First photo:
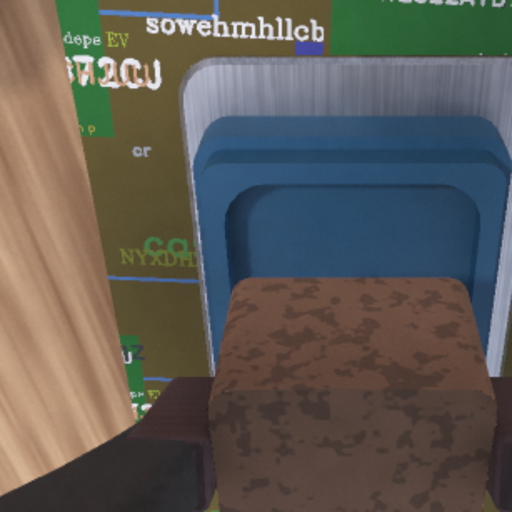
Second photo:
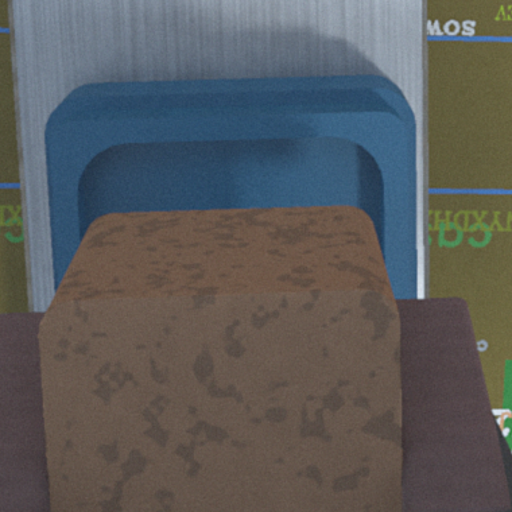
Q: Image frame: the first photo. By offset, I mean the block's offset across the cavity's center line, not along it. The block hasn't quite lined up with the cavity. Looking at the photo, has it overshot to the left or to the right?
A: It has overshot to the left.
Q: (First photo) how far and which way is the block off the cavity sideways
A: 1 mm left
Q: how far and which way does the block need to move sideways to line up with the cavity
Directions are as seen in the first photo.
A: 1 mm right
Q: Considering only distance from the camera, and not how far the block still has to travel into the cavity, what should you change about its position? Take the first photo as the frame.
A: Move it closer to the camera
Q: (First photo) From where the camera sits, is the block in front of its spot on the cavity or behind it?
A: behind
